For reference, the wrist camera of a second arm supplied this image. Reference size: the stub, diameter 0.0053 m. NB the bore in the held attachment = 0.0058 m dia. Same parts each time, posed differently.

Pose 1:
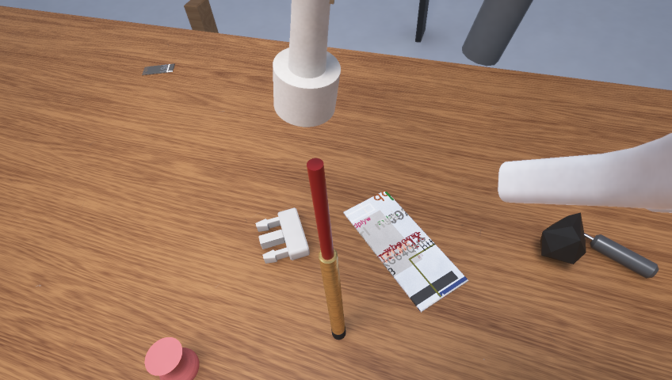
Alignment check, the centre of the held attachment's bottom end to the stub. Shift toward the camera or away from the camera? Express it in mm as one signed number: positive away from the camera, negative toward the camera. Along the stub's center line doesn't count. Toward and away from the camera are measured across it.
-2
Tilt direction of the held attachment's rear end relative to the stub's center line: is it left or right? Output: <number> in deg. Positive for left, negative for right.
-9
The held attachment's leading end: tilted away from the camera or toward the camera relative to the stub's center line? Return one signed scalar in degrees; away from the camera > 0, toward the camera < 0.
+6
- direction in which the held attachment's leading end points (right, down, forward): [-0.11, 0.58, 0.81]

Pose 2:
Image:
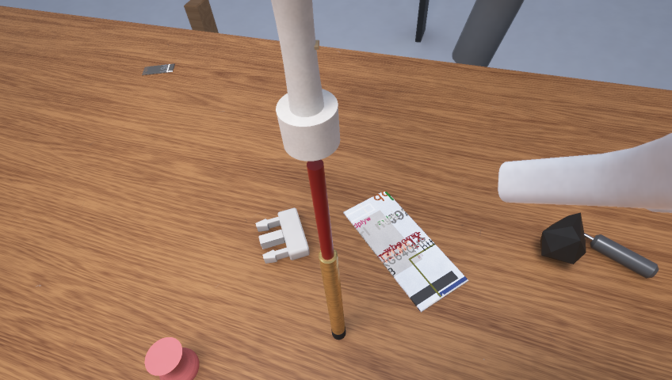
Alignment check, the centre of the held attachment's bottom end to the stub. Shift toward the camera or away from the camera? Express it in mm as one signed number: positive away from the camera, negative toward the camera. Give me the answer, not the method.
0
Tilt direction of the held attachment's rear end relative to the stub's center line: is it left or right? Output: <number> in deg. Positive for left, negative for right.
0
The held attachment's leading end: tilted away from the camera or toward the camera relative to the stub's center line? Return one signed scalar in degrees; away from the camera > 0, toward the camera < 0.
0
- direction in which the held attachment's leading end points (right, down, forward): [0.06, 0.64, 0.77]

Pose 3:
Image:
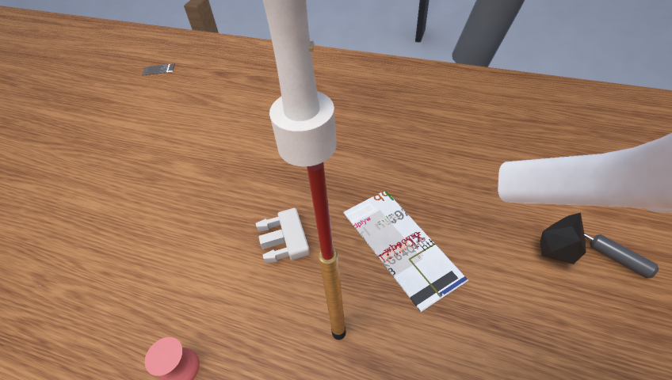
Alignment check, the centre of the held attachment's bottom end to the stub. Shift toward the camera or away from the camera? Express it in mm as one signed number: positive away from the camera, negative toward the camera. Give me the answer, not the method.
+3
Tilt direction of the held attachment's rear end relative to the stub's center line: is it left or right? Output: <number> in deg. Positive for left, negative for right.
0
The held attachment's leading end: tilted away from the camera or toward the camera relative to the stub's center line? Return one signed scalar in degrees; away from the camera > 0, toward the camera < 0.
0
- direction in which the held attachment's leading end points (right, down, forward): [0.06, 0.64, 0.77]
